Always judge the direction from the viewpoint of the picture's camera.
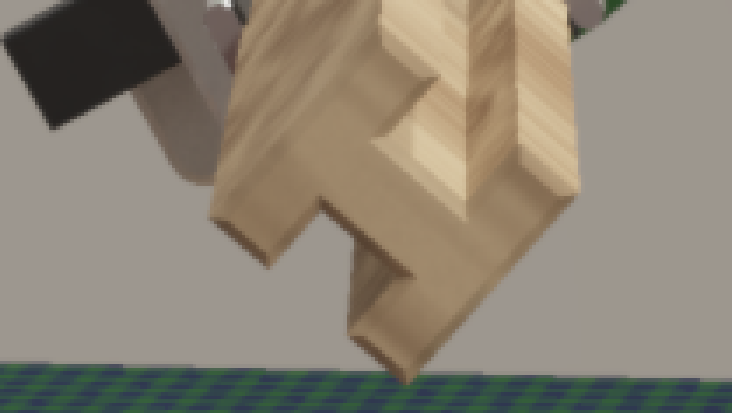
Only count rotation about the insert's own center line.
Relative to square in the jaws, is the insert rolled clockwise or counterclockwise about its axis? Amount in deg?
counterclockwise, 21°
